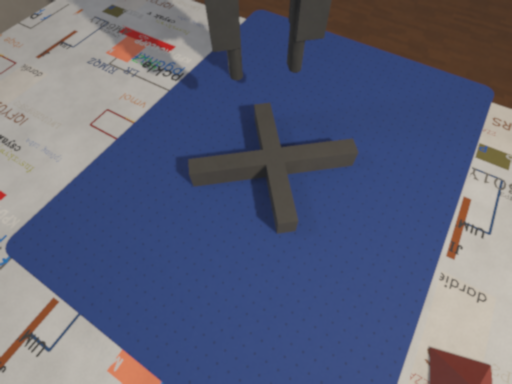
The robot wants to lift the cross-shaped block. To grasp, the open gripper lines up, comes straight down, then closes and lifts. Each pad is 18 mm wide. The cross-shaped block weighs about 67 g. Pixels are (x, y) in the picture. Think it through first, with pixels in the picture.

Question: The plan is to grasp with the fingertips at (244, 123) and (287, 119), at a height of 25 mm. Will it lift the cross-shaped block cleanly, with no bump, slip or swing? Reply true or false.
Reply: Way in: clear.
Between the pads: nothing. They close 5 mm short of it.
Answer: false
